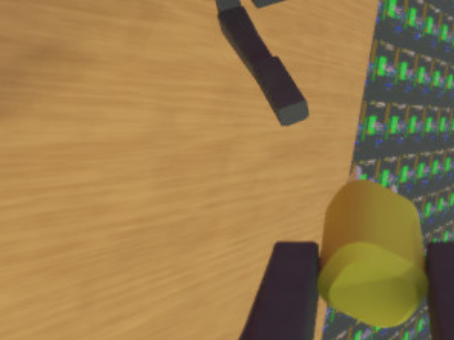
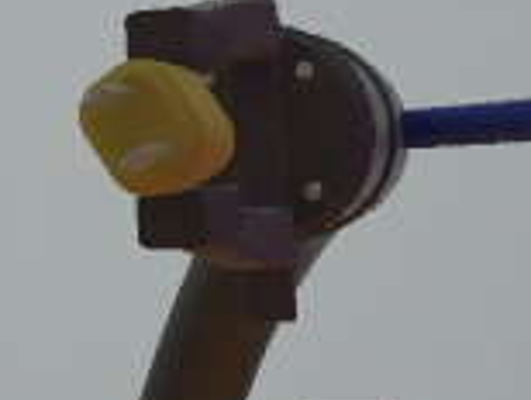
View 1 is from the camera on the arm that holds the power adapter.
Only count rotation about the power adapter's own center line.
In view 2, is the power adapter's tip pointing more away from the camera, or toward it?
toward
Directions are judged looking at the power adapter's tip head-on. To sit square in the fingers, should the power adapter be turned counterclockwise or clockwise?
clockwise
